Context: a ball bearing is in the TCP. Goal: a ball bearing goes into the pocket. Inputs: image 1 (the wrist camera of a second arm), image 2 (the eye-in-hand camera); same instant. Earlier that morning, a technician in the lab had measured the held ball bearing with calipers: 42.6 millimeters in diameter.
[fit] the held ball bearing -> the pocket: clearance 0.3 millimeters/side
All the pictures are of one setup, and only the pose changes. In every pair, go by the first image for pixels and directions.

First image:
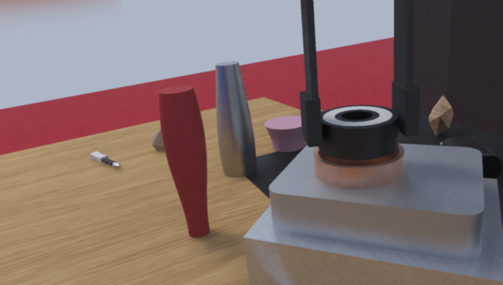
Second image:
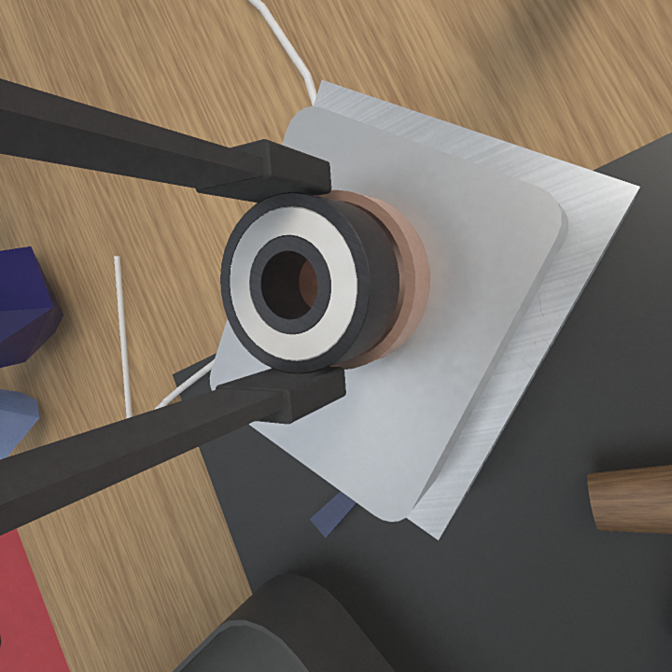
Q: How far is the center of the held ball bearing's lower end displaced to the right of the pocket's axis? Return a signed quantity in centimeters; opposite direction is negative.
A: 0.0

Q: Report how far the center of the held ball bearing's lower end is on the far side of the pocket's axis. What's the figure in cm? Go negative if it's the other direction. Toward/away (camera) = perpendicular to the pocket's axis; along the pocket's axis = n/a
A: 0.0

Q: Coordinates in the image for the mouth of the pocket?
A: (357, 150)

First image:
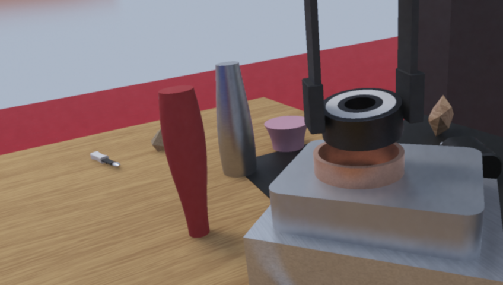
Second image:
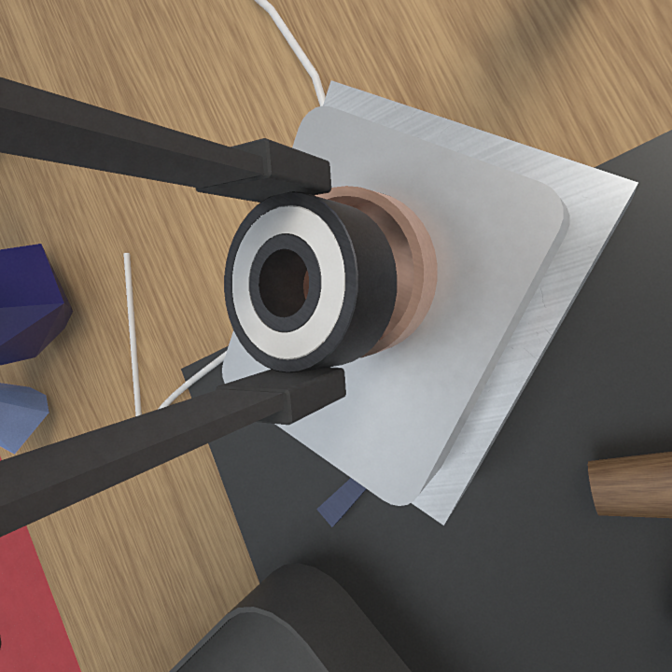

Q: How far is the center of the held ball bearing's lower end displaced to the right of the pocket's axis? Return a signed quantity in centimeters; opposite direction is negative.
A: 0.2

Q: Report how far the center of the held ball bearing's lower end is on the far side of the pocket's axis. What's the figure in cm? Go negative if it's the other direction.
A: 0.2

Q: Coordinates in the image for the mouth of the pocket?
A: (357, 150)
